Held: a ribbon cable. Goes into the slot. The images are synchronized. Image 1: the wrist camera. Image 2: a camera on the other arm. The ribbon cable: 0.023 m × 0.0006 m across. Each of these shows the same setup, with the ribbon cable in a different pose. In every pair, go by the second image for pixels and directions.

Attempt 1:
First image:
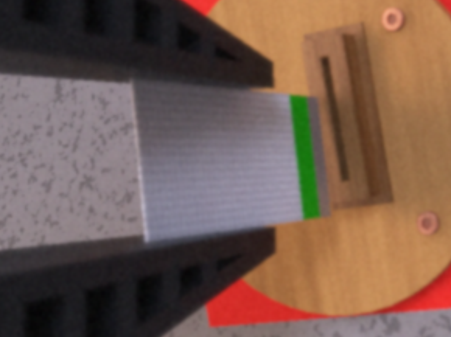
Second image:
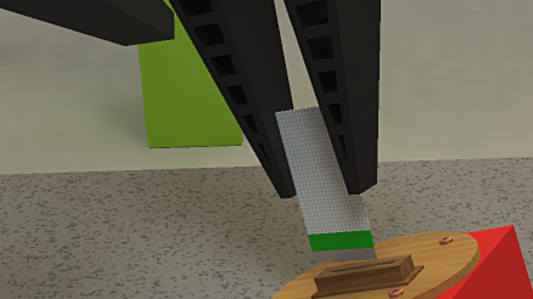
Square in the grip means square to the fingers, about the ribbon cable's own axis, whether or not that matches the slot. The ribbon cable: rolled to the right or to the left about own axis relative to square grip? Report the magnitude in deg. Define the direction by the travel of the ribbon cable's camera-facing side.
7° right

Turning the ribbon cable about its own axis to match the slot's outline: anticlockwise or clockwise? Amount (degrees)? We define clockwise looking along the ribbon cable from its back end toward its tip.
0°

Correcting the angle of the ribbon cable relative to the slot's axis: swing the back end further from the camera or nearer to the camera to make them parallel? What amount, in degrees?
3° further

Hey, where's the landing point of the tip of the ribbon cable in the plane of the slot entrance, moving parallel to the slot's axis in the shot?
(347, 266)

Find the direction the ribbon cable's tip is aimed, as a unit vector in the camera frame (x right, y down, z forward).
[0.24, 0.92, 0.32]

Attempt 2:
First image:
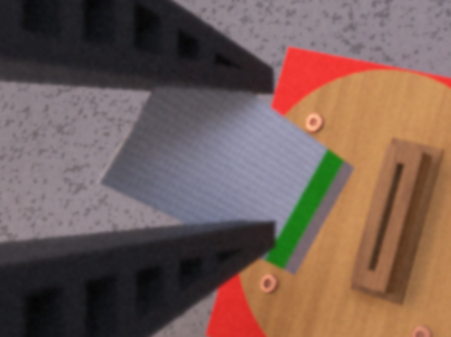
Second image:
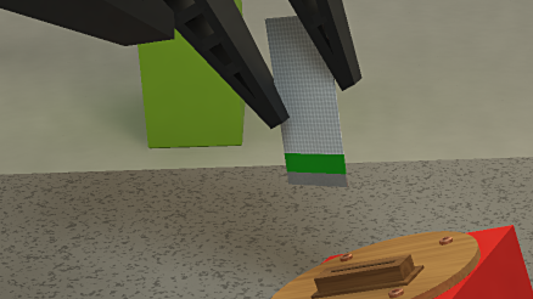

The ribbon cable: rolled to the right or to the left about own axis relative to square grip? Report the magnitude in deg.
22° left

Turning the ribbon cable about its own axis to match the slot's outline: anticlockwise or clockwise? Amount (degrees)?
9° anticlockwise

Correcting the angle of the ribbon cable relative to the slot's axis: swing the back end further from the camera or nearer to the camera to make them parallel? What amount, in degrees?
3° further

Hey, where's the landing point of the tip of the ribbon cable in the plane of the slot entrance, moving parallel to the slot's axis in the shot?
(348, 272)

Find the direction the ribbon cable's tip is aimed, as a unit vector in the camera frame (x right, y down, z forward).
[0.13, 0.94, 0.31]
